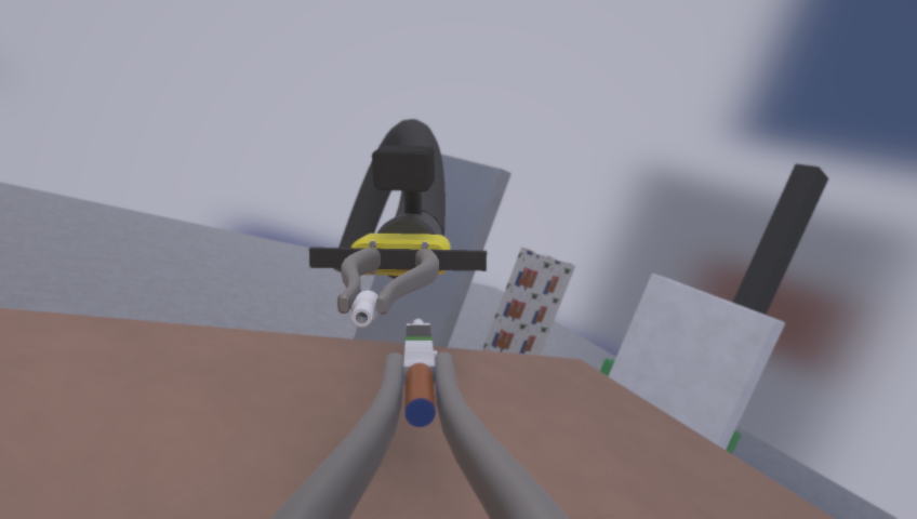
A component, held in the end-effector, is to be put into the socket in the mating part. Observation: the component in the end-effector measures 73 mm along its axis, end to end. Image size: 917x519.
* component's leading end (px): (418, 324)
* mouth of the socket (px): (361, 317)
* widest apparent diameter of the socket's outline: 12 px
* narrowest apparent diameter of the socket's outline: 12 px
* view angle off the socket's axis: 18°
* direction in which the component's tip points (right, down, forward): [-0.09, -0.13, 0.99]
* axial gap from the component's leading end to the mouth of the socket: 0.0097 m
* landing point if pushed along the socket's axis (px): (418, 316)
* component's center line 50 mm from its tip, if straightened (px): (418, 382)
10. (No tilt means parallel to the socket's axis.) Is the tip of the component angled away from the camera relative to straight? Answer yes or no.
yes
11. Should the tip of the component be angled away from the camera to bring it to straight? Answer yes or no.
no
